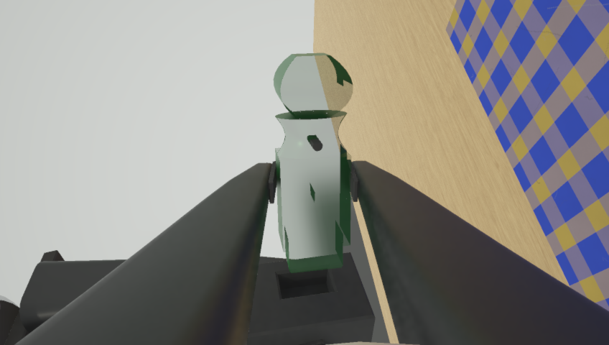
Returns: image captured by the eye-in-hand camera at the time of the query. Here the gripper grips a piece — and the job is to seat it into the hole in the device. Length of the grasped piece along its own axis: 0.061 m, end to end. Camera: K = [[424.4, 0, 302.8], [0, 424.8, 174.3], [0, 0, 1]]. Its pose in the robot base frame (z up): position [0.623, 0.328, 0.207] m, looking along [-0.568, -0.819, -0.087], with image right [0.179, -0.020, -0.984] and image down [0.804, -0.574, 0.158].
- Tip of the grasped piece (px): (313, 262)
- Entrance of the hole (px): (305, 281)
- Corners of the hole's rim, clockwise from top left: (277, 272), (327, 266), (334, 290), (281, 297)
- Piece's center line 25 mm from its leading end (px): (312, 186)
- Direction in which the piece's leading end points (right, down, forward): [0.02, 0.94, 0.35]
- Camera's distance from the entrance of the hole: 13.8 cm
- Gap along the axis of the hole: 8.2 mm
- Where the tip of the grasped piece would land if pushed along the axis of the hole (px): (312, 280)

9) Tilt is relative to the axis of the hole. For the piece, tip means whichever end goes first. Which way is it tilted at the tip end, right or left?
right

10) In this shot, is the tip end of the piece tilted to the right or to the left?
It's tilted to the right.

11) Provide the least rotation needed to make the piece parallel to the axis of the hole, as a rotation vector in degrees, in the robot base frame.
[1, -1, -15]

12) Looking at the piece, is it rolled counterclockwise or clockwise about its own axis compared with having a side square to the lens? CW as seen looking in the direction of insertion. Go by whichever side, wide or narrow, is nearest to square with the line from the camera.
Counterclockwise

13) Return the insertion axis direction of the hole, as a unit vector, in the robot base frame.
[0.33, -0.94, 0.09]

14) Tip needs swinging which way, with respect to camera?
Away from the camera.

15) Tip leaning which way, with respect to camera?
Toward the camera.

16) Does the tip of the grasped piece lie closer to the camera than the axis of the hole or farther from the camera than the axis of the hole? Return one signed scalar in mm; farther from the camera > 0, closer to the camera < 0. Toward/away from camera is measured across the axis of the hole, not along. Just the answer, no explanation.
0.4

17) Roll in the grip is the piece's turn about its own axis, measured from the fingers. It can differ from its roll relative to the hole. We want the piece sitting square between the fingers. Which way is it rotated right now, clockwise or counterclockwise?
Right now it's rotated counterclockwise, by 9°.
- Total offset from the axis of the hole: 2.4 mm
